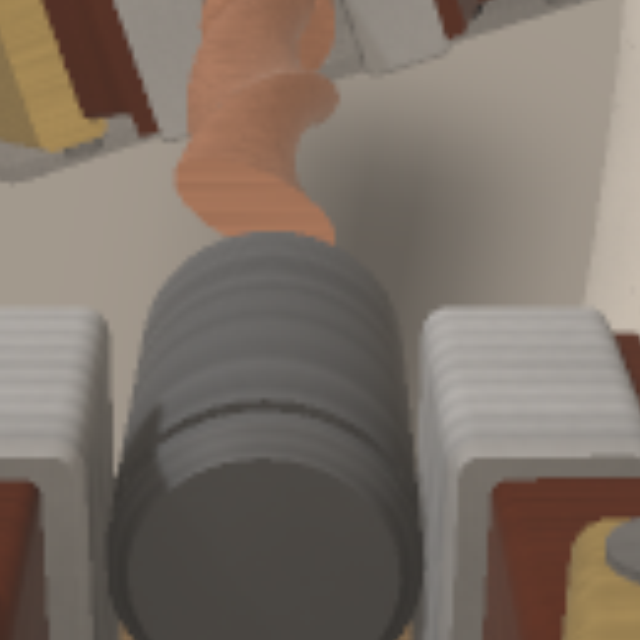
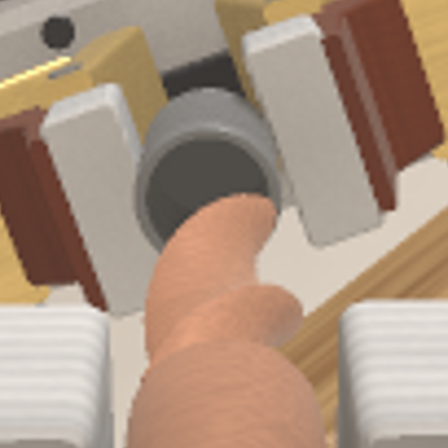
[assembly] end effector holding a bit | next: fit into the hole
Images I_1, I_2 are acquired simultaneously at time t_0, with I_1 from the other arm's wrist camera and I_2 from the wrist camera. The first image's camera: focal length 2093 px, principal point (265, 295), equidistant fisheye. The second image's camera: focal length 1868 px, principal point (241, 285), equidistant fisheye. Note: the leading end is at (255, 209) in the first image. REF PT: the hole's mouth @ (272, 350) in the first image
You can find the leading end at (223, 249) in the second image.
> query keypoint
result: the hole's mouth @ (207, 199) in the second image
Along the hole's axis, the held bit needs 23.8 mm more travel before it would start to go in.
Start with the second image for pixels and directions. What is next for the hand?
Move the bit 1 mm left and 1 mm down in the image. Then push it straight in.
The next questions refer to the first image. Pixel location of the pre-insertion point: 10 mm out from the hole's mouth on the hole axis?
(275, 285)
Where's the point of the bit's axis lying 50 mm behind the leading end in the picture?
(268, 23)
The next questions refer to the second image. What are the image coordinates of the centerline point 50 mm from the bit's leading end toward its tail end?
(225, 436)
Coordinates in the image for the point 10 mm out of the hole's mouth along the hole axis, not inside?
(207, 220)
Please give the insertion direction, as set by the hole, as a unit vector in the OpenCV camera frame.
[-0.01, -0.25, 0.97]
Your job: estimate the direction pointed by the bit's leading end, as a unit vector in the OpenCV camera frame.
[-0.01, -0.25, 0.97]
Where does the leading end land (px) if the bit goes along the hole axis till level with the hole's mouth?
(222, 194)
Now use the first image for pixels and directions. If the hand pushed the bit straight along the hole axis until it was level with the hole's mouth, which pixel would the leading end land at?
(245, 350)
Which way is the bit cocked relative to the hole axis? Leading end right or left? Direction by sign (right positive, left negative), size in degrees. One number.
0
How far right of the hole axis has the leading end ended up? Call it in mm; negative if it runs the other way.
-2
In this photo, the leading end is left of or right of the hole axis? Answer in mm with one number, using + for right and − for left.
-2
